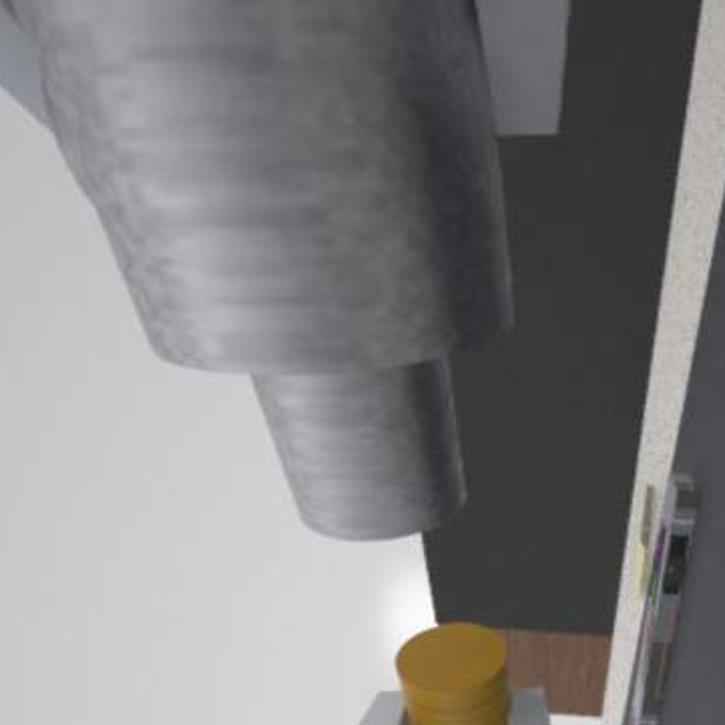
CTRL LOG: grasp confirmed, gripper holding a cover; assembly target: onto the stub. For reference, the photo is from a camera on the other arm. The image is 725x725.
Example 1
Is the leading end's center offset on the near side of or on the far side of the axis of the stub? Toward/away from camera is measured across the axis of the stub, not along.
far side
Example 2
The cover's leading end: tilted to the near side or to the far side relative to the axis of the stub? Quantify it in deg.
far side, 0.4 degrees
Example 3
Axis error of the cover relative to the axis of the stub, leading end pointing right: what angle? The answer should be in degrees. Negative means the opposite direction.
0.1
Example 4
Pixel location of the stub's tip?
(451, 655)
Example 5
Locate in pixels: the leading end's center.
(384, 502)
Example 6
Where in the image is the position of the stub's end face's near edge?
(459, 690)
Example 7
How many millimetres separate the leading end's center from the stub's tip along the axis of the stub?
29 mm
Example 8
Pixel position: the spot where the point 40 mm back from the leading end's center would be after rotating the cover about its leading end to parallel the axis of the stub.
(297, 133)
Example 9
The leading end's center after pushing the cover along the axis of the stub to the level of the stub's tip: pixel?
(419, 650)
